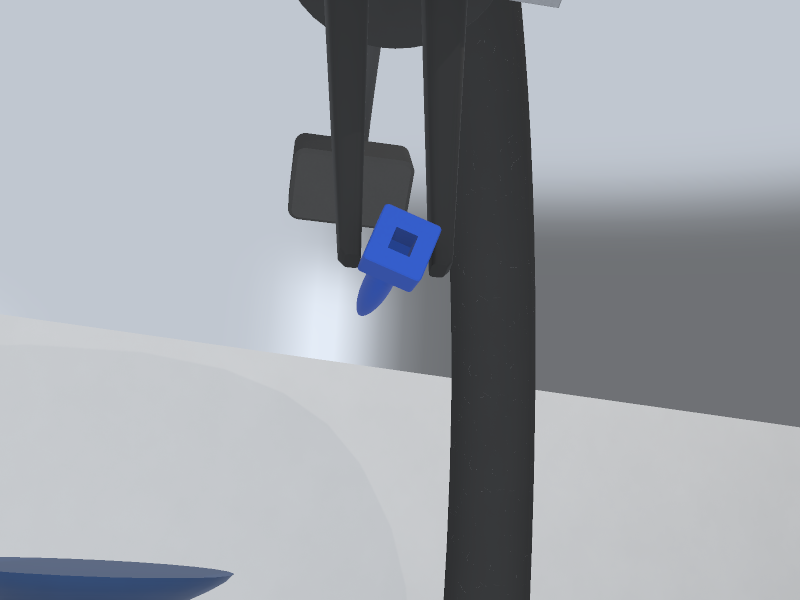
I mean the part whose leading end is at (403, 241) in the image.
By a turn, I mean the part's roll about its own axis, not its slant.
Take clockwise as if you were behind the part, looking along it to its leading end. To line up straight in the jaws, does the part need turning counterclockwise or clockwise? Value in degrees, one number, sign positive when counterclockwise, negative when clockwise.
-18.0
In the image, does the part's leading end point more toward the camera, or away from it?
Toward
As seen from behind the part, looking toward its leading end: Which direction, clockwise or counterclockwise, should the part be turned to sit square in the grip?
Clockwise
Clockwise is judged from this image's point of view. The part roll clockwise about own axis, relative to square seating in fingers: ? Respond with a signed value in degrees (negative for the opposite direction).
18.0
